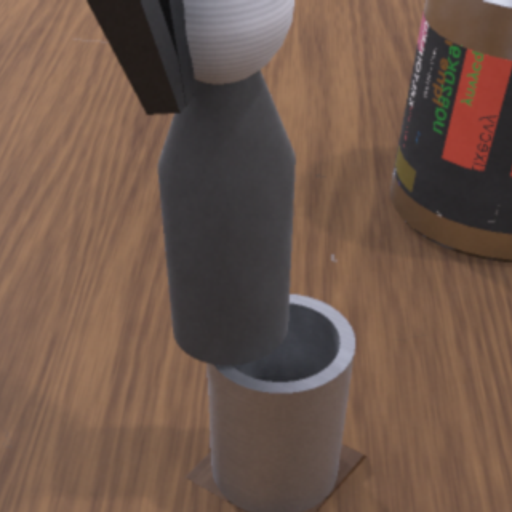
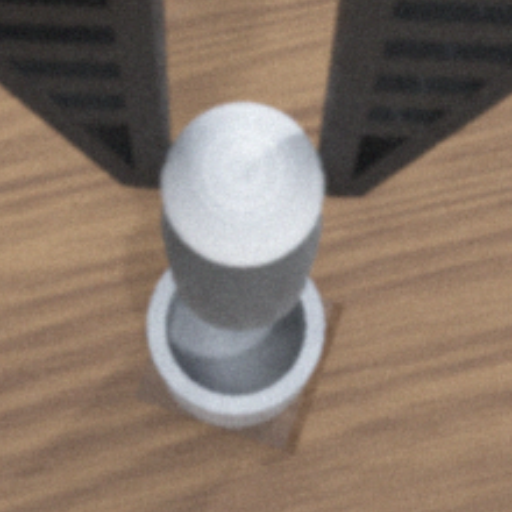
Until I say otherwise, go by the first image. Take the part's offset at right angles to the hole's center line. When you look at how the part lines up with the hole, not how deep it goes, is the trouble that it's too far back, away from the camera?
Yes
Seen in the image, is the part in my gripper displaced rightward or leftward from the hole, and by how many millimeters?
Leftward, 7.8 mm
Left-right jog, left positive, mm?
-7.8 mm
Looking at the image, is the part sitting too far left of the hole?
Yes
